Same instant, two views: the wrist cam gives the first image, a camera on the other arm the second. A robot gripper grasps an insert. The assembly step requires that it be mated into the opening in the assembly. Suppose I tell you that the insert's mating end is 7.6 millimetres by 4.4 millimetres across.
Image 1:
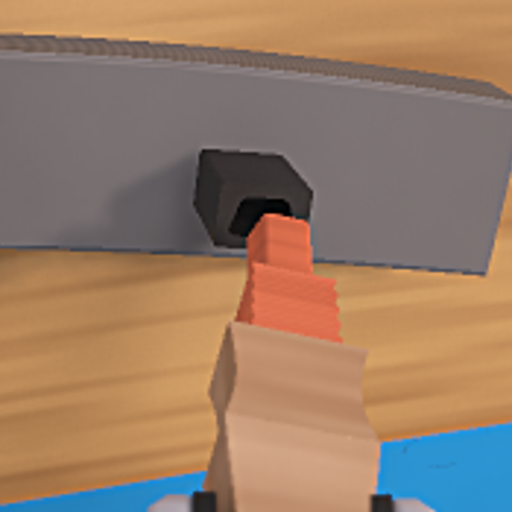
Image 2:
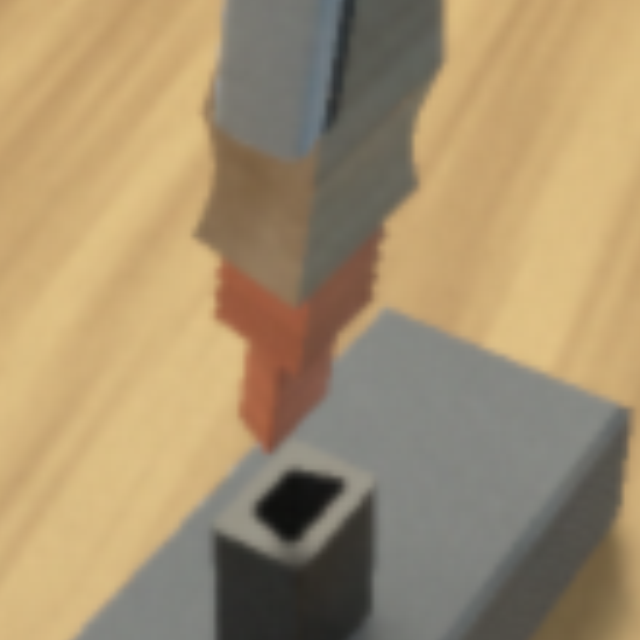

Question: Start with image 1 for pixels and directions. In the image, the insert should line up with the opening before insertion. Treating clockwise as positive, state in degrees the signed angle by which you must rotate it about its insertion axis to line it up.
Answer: -5°
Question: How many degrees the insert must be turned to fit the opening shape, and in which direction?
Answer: 5° counterclockwise
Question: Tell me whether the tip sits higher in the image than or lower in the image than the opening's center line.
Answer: higher
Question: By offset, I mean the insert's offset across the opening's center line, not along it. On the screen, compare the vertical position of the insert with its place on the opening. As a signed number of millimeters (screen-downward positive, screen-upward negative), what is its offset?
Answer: -1.6 mm
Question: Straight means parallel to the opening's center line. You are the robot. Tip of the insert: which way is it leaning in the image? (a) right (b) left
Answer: a
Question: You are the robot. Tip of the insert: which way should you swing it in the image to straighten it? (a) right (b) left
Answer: b
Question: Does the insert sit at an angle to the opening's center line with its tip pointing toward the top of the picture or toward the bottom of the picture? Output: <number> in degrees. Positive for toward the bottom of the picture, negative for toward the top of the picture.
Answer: -11
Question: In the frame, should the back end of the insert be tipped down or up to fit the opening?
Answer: up
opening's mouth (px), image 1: [263, 218]
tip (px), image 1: [282, 231]
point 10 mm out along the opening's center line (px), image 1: [281, 245]
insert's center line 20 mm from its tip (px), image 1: [285, 330]
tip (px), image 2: [278, 409]
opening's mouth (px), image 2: [295, 501]
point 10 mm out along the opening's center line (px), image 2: [296, 411]
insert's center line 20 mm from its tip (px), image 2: [299, 265]
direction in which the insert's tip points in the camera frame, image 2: [-0.12, 0.62, 0.77]
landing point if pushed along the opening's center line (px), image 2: [278, 494]
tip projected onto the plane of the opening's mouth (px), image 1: [264, 206]
